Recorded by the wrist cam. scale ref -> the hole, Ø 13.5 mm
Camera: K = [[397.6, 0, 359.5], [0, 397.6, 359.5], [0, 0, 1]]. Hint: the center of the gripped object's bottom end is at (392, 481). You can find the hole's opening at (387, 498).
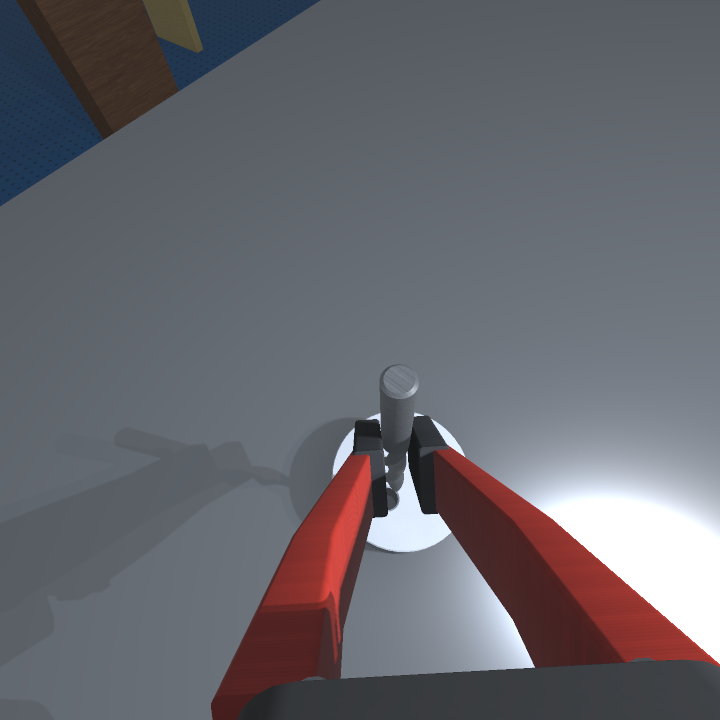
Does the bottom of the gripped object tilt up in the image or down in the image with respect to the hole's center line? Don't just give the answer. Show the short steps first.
Bottom at (392, 481)
50 mm back along its center line: (394, 453)
If it were straight, that would be at (397, 459)
The difference has a component of 6.7 px up in the image
At about 2.32 px/mm, that's 6.7 / 2.32 = 2.9 mm
Its rear end leans asin(2.9 / 50) = 3° that way, so its bottom points down in the image
Final answer: down
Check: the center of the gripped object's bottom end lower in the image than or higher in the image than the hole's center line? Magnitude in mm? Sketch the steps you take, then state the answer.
Bottom at (392, 481), hole at (387, 498)
Gap along the axis ≈ 39.2 mm
Pushed straight in, it lands at (390, 493)
Its miss has a component of 4.6 px up in the image
Scale that way ≈ 1.67 px/mm
Offset = 4.6 / 1.67 = 2.8 mm
Final answer: higher, 2.8 mm
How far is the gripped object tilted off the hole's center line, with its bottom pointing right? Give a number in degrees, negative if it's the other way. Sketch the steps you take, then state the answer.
Bottom at (392, 481)
50 mm back along its center line: (394, 453)
If it were straight, that would be at (397, 459)
The difference has a component of 2.8 px left
At about 2.33 px/mm, that's 2.8 / 2.33 = 1.2 mm
Its rear end leans asin(1.2 / 50) = 1° that way, so its bottom points right
Final answer: 1
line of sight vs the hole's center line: 9 degrees
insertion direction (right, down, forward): [0.03, 0.46, 0.89]
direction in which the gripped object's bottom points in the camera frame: [0.05, 0.51, 0.86]
